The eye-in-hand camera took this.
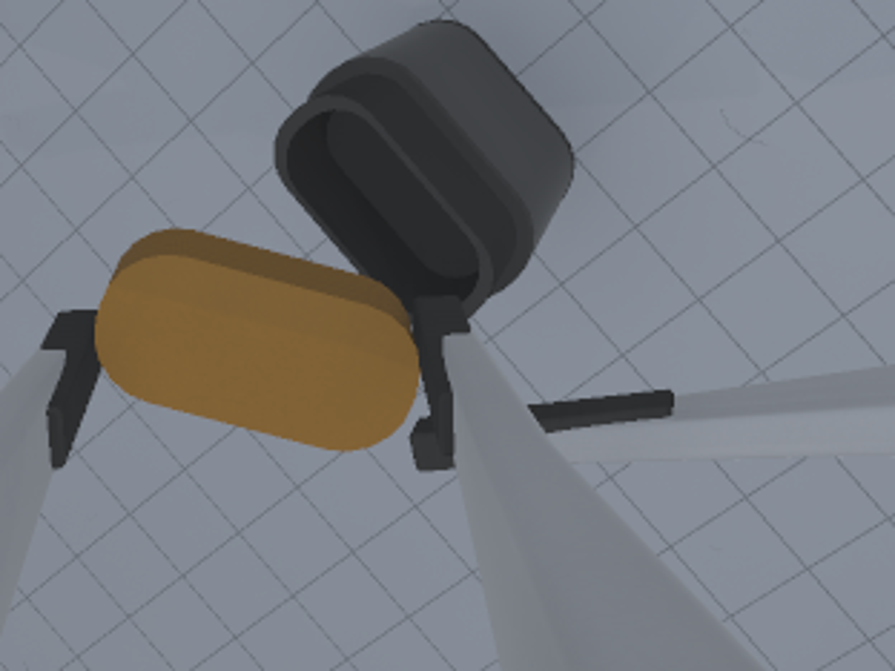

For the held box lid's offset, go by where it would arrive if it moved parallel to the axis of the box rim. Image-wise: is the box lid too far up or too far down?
Too far down
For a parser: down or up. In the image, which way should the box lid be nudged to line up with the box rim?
up
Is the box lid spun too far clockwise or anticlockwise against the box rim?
anticlockwise
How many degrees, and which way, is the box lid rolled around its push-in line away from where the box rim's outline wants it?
31.7° counterclockwise.
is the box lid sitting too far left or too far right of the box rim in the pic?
too far left
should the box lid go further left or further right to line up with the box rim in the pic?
further right
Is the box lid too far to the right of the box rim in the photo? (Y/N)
N
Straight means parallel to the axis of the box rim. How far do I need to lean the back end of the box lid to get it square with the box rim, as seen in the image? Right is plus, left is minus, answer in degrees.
-16.2°
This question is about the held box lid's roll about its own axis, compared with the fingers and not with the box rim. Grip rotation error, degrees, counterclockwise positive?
-17.9°
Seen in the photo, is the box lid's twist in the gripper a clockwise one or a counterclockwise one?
It's a clockwise twist.
